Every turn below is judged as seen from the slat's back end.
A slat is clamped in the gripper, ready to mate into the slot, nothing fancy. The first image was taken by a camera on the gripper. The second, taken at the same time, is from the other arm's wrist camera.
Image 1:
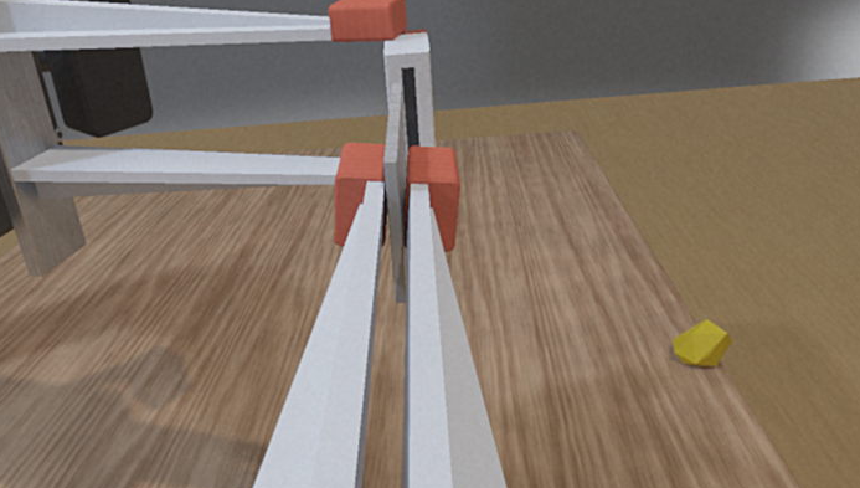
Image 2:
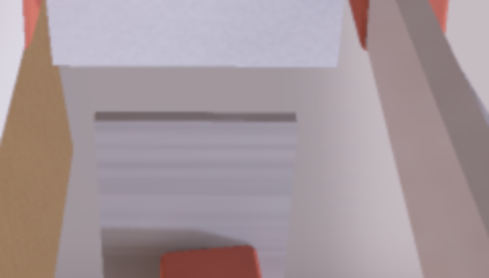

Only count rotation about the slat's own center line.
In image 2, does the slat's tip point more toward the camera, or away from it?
Toward
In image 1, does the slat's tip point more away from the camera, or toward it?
Away
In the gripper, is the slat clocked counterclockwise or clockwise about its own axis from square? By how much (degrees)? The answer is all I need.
Counterclockwise, 6 degrees
